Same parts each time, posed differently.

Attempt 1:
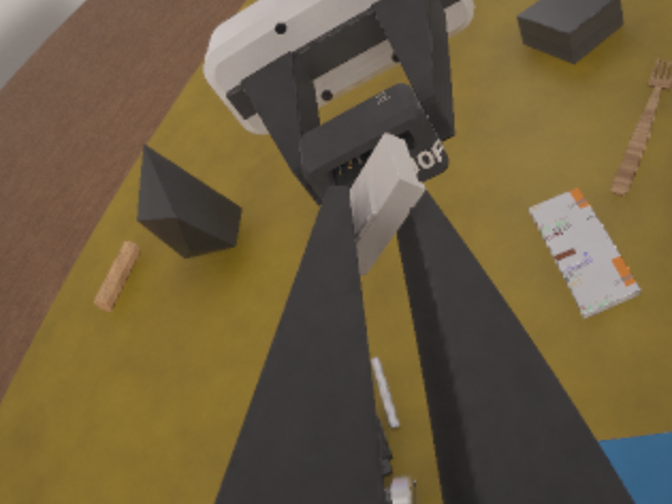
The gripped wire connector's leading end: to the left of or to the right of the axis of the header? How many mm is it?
1 mm left
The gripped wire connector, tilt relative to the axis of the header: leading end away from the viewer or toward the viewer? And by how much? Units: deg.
2 degrees away
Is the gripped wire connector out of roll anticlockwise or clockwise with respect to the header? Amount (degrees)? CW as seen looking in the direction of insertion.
34 degrees anticlockwise
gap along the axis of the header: 12 mm

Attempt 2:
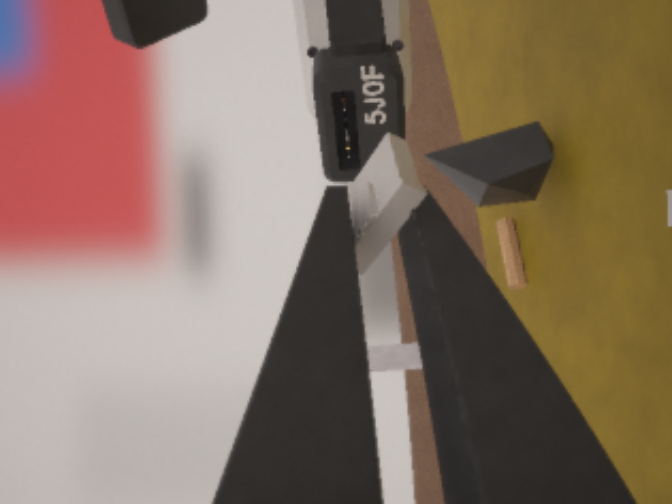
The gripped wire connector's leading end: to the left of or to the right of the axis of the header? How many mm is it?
5 mm right
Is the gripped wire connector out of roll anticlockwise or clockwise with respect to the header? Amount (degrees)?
34 degrees clockwise
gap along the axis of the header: 19 mm

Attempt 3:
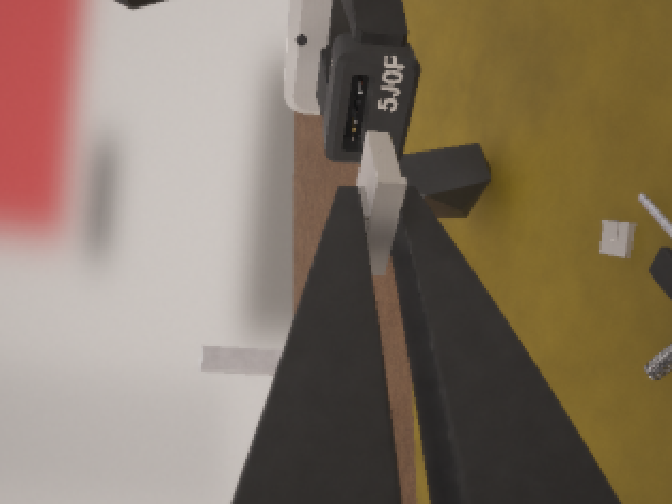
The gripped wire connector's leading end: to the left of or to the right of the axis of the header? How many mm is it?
0 mm
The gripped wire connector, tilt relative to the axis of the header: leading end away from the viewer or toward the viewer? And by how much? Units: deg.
0 degrees
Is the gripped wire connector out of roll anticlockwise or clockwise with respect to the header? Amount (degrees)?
0 degrees
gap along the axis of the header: 29 mm

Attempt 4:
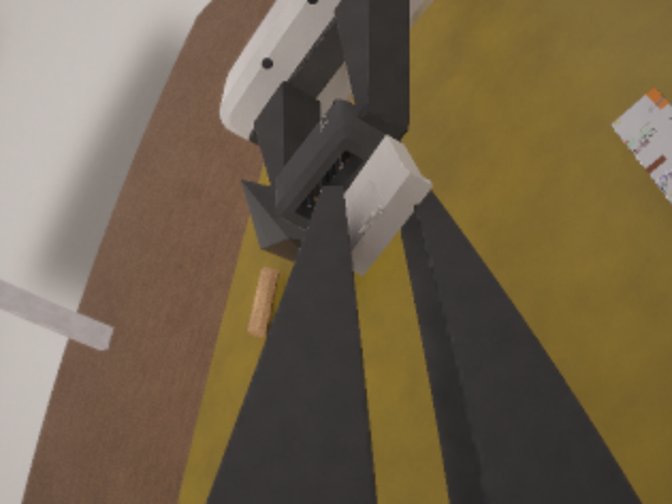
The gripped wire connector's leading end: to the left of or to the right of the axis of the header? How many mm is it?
10 mm right
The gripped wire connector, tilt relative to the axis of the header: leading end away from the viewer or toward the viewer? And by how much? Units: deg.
7 degrees away
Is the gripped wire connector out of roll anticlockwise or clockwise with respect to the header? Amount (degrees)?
2 degrees anticlockwise
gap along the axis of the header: 13 mm

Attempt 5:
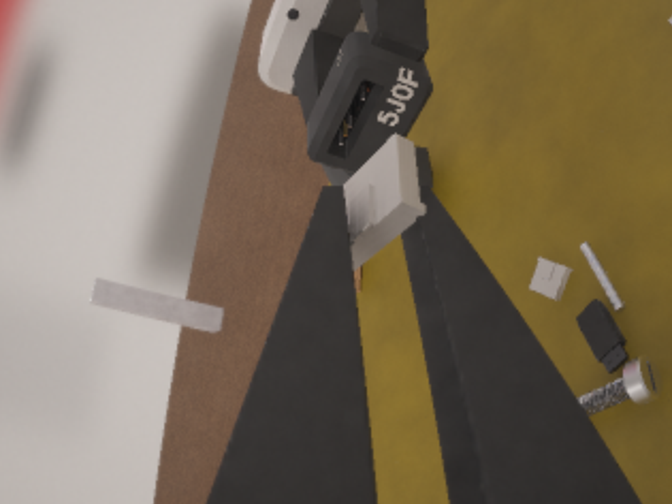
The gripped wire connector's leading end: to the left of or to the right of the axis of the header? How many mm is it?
3 mm right
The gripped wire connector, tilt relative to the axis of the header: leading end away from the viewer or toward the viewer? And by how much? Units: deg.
7 degrees toward
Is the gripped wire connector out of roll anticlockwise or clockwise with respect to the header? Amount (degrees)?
10 degrees clockwise
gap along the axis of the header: 18 mm

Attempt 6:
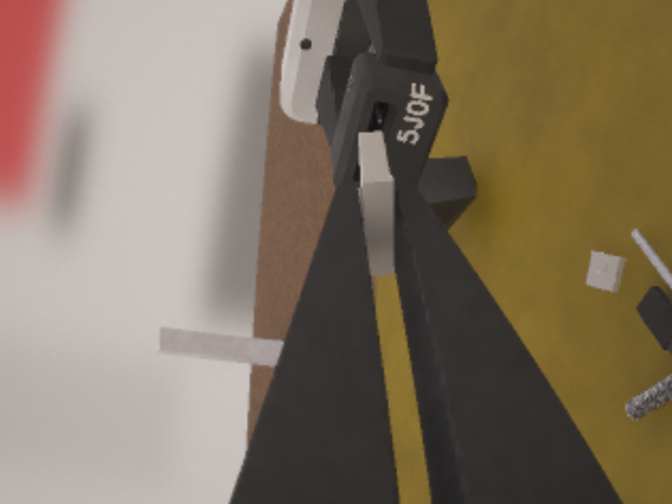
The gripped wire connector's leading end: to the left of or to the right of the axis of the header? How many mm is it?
2 mm left
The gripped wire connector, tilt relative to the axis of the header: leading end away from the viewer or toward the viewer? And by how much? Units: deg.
2 degrees away
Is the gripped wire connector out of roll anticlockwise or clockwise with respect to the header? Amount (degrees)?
16 degrees anticlockwise
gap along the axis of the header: 12 mm

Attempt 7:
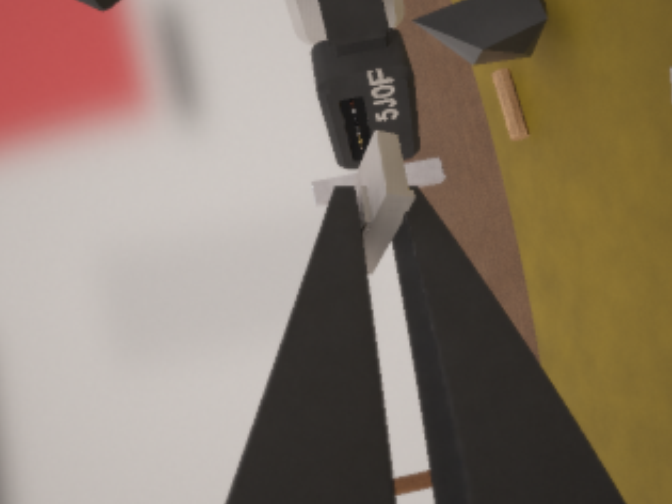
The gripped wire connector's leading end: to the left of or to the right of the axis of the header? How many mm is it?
1 mm right
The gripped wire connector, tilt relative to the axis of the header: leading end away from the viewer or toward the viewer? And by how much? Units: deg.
11 degrees away
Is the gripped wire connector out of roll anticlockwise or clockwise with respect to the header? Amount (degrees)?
27 degrees clockwise
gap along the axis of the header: 14 mm

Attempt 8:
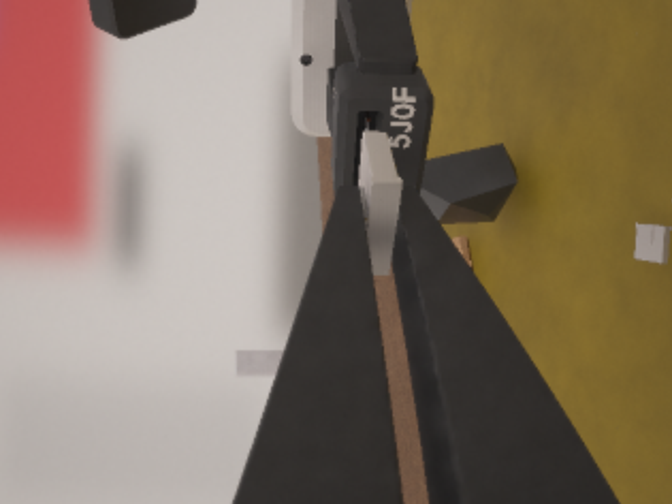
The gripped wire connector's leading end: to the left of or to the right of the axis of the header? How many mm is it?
0 mm
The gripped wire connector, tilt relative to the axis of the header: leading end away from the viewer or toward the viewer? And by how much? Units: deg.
0 degrees
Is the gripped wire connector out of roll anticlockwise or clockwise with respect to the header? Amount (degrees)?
0 degrees
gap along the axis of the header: 9 mm
